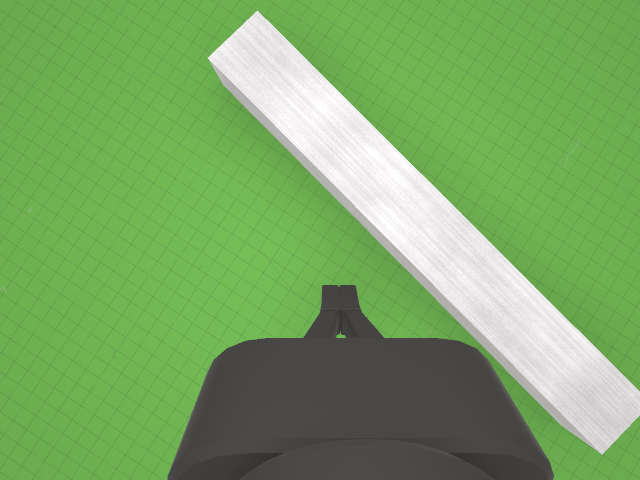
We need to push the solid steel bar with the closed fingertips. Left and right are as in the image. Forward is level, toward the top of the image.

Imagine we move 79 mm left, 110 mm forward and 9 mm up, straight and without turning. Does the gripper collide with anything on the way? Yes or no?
No

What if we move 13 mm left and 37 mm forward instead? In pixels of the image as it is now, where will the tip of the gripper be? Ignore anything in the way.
(311, 222)

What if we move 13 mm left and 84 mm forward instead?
(312, 129)
